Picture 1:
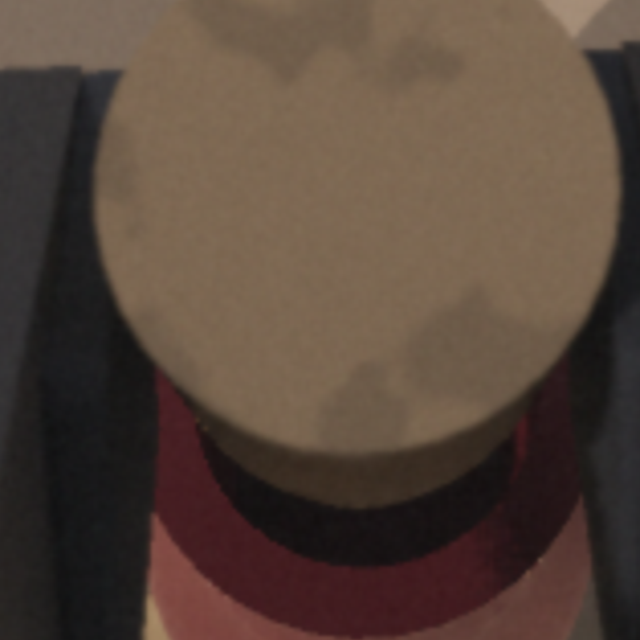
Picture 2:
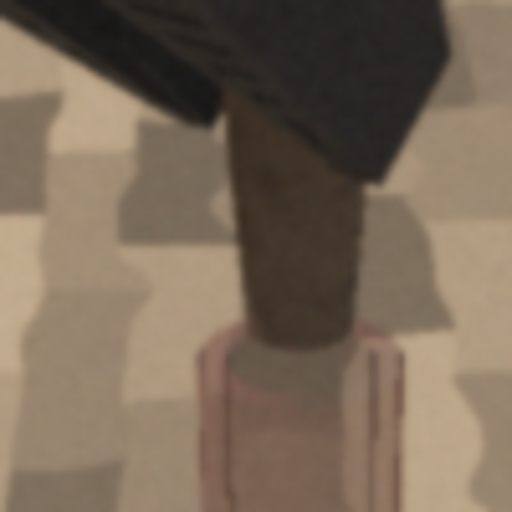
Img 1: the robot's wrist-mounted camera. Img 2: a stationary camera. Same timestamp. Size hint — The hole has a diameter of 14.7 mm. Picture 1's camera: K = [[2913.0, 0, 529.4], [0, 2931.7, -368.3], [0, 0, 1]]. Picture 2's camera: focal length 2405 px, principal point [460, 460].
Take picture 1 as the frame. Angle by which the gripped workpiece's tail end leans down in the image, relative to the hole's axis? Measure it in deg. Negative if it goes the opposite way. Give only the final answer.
0
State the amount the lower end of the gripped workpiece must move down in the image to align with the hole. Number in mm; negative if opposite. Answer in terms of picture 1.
0.0
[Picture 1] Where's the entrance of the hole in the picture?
[366, 385]
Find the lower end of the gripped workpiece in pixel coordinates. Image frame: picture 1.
[363, 374]
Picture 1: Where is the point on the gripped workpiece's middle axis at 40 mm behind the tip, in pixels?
[358, 193]
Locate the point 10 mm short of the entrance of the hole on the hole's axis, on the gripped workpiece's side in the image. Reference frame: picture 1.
[365, 353]
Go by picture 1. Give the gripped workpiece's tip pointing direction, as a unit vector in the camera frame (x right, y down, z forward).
[-0.05, 0.36, 0.93]
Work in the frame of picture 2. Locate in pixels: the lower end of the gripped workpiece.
[299, 325]
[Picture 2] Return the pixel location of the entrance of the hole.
[300, 358]
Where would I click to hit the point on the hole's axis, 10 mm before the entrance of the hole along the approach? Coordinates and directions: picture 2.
[300, 266]
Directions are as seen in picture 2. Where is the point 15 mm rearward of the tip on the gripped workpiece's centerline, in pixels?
[298, 183]
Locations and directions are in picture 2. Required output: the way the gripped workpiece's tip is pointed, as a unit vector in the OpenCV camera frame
[-0.03, 0.86, 0.51]
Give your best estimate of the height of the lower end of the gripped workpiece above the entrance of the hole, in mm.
3.6 mm
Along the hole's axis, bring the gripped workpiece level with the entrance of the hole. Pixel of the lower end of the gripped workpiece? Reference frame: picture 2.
[299, 358]
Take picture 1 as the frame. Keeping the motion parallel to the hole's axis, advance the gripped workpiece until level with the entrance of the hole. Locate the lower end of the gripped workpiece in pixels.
[363, 385]
